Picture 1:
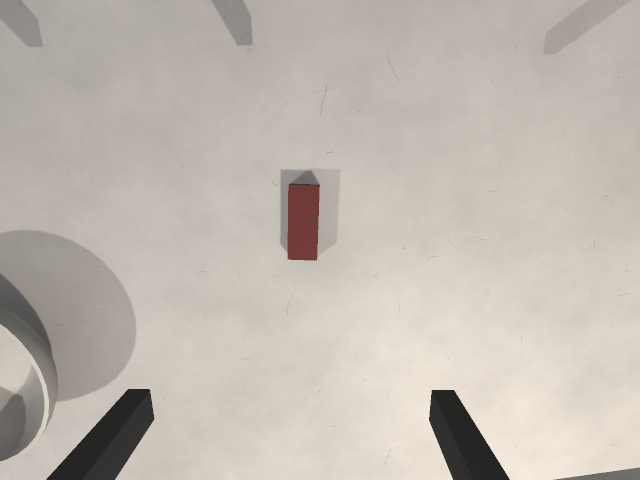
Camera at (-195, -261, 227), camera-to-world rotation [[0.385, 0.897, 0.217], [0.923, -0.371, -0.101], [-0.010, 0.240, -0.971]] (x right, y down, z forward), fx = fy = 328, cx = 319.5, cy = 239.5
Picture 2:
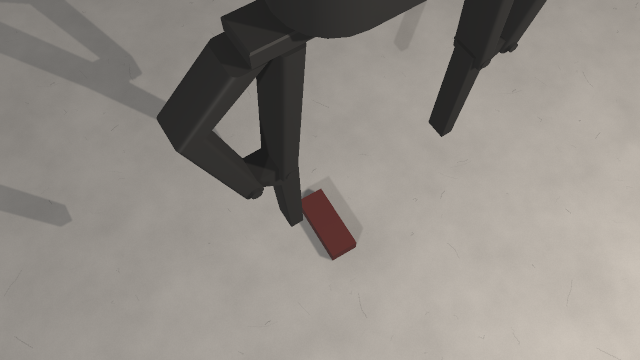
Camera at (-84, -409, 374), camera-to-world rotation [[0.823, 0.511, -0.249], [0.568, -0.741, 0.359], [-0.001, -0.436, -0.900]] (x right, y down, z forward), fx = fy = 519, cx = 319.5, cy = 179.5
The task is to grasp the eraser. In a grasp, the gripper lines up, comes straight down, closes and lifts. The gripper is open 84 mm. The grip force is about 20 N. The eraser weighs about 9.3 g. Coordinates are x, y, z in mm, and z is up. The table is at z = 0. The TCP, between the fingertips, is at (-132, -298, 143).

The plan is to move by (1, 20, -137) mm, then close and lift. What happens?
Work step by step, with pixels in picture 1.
Open fingertips: (275, 254) and (395, 254)
Their height above the table: 6 mm
Way in: clear.
The fingers overlap it by 5 mm from their tips.
They meet a corner or a slope.
That's too steep for friction to hold.
Answer: It slips out as the fingers close.

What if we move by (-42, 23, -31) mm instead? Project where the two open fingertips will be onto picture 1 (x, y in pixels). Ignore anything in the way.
(193, 231) and (427, 231)

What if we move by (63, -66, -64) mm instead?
(163, 447) and (314, 448)
